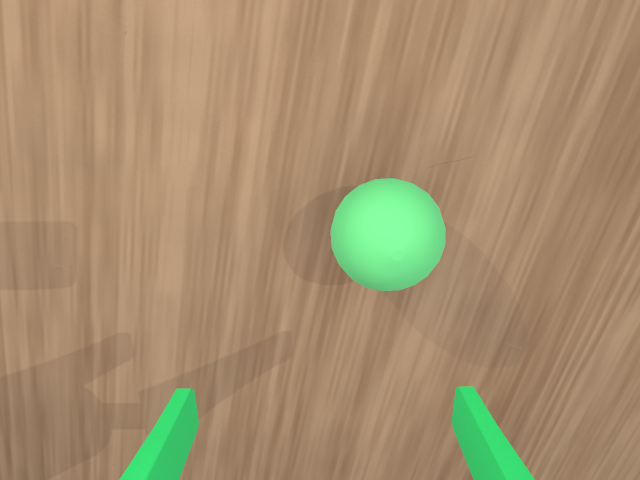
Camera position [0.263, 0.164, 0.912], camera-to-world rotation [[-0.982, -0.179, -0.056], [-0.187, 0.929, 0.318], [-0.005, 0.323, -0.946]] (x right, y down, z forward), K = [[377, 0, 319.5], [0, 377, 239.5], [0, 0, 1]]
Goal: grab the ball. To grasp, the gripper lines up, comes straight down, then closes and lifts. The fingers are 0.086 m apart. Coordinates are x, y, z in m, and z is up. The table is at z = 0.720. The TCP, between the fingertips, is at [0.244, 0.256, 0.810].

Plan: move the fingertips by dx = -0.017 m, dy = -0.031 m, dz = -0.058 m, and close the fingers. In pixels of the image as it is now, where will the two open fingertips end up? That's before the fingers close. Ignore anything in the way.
[280, 264] and [469, 262]

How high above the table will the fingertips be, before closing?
0.032 m

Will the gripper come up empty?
No
